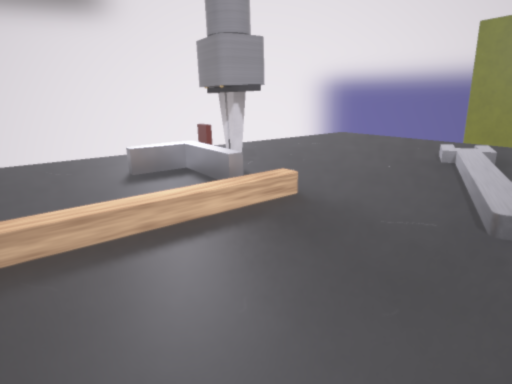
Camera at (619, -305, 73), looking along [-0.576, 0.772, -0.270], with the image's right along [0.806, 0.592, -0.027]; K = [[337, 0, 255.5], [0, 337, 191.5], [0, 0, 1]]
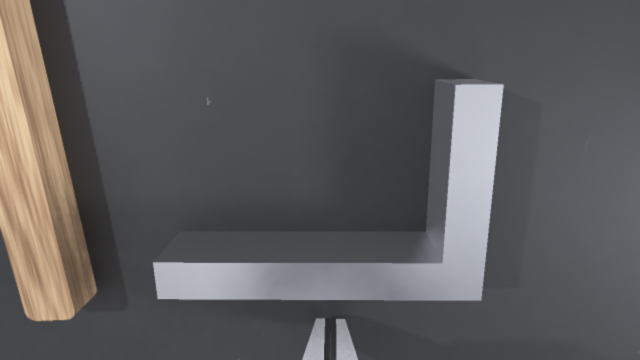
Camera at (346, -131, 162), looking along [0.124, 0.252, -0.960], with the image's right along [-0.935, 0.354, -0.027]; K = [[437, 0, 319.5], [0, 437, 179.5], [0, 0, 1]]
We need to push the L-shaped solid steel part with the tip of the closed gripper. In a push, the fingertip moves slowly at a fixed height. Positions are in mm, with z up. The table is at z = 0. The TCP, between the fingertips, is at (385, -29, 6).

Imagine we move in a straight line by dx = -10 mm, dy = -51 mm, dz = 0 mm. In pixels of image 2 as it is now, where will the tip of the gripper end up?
(307, 210)

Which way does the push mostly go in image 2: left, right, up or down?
up

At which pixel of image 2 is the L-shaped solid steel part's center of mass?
(364, 232)

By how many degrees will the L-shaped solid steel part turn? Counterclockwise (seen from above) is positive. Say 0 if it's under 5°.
-21
